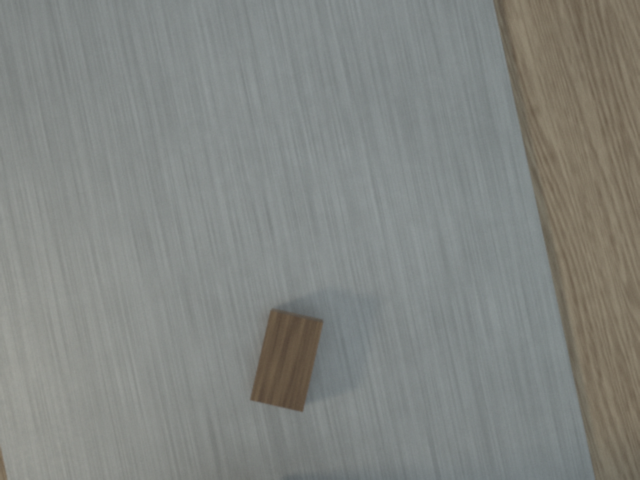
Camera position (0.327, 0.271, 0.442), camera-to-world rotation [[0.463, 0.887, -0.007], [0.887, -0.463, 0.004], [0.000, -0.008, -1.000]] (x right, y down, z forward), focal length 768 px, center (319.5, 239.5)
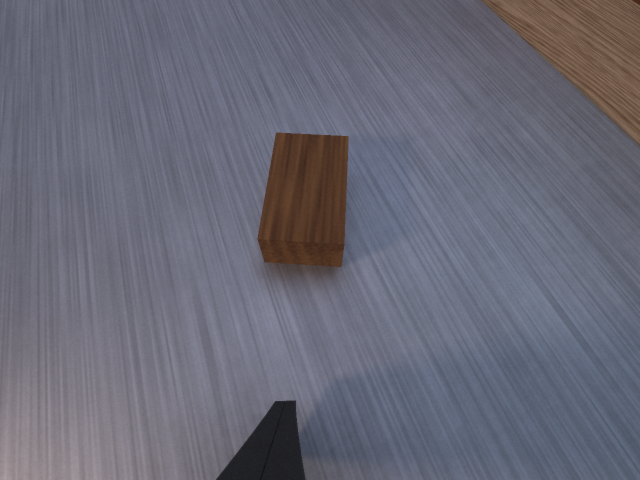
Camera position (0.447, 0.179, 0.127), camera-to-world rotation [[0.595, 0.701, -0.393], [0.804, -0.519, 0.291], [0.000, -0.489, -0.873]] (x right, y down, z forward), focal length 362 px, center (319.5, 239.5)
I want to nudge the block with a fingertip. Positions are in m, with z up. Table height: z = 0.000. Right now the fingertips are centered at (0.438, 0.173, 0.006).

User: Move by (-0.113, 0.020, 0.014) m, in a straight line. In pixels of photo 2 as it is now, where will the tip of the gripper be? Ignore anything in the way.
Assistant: (168, 140)

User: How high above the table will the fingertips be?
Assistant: 0.019 m

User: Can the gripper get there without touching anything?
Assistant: Yes
